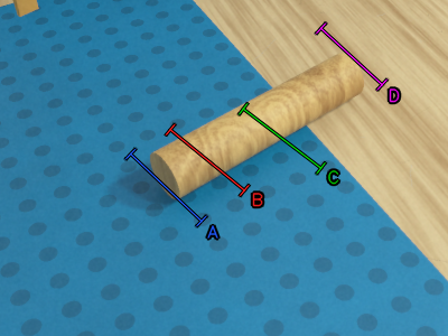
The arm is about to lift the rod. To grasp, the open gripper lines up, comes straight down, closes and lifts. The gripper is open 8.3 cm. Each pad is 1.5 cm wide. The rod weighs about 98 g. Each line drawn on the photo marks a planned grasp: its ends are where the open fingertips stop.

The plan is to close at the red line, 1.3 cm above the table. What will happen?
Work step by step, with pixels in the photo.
Open fingertips: (170, 129) and (244, 190)
Way in: clear.
The fingers overlap it by 2.2 cm from their tips.
Width at the pads: 3.5 cm
Once gripped, the pads press on it head-on.
Weight: about 98 g
Center of mass: (262, 121), 5.1 cm horizontally from the middle of where it's gripped
The pads can hold that.
Answer: It's held firmly, and lifts cleanly.
